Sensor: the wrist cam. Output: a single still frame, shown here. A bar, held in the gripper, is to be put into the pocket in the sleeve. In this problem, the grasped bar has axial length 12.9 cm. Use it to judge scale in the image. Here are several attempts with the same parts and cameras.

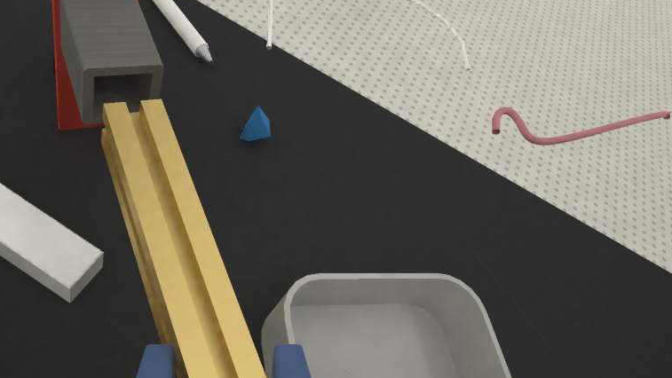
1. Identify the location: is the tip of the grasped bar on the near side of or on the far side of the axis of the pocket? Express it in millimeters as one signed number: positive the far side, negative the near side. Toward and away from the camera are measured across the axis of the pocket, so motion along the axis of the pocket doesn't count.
0
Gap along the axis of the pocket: 12 mm

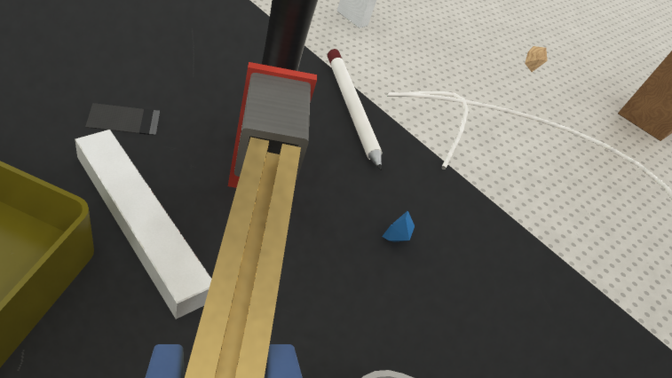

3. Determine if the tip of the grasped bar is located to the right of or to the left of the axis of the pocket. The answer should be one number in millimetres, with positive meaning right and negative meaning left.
1

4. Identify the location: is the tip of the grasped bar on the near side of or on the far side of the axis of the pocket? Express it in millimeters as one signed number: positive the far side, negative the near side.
-9
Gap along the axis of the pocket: 12 mm

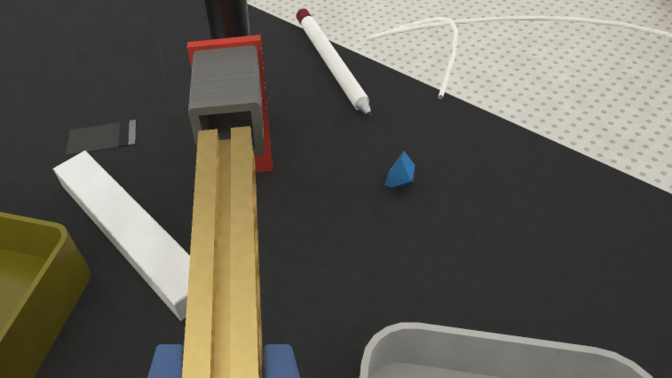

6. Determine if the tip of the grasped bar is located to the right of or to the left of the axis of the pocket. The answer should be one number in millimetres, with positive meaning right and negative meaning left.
0

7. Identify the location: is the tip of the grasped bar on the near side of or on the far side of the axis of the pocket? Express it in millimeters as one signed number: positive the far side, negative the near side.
0
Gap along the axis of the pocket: 9 mm

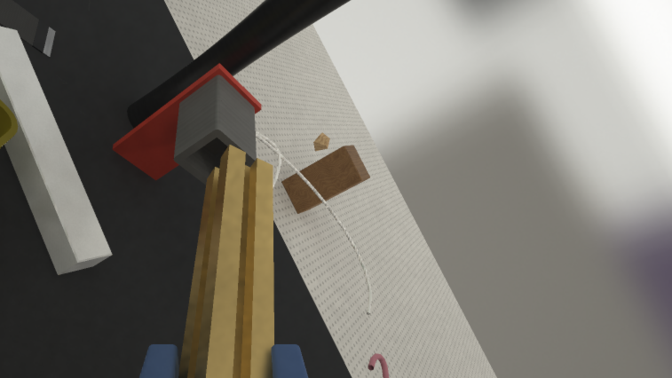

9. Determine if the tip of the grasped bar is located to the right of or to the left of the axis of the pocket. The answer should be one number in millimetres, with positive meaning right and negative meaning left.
10

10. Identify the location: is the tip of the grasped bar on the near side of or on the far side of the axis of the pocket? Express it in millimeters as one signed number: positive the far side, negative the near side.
-15
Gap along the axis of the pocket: 21 mm

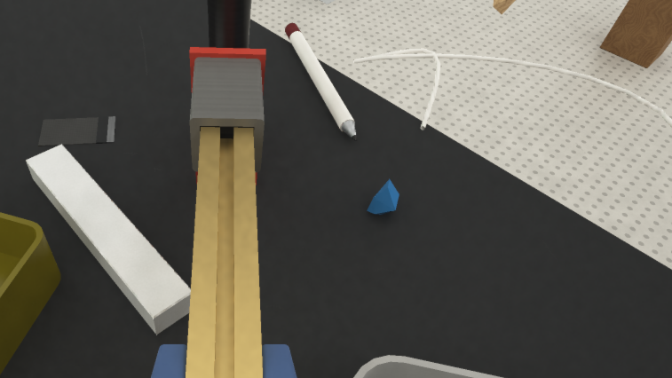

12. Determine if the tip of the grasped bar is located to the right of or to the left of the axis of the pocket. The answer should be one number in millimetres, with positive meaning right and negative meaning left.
0

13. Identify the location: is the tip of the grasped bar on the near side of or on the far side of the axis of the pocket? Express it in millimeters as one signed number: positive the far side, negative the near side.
0
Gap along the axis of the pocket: 0 mm
